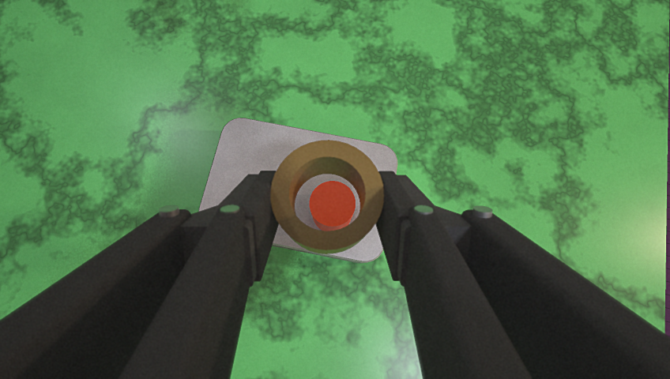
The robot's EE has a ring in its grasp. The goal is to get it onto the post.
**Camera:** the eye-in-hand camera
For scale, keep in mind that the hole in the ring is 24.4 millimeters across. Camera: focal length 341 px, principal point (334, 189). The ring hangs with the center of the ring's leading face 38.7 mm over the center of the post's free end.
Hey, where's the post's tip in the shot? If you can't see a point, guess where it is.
(332, 203)
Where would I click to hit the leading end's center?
(327, 205)
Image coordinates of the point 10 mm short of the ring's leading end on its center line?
(327, 199)
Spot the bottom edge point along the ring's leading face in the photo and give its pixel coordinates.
(327, 254)
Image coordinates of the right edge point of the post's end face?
(355, 203)
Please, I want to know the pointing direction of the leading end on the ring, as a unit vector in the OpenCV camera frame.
[-0.02, 0.25, 0.97]
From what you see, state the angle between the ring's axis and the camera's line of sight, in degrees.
12
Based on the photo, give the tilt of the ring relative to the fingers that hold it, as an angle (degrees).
34
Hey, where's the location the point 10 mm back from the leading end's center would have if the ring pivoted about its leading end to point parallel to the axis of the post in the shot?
(327, 199)
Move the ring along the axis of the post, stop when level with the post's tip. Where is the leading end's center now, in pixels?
(328, 220)
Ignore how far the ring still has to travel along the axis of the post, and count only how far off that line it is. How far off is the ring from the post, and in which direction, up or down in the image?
8.3 mm down
